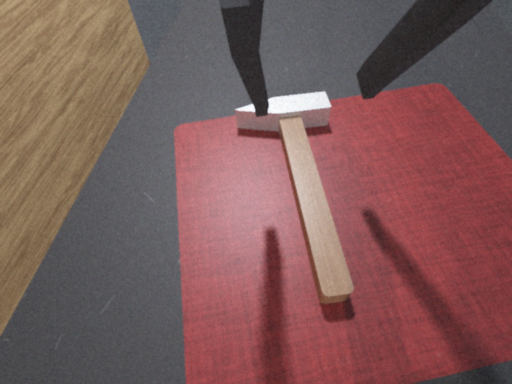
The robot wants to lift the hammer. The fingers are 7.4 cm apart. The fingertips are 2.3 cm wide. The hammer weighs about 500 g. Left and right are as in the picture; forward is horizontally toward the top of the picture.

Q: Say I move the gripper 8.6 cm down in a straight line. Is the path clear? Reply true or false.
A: true
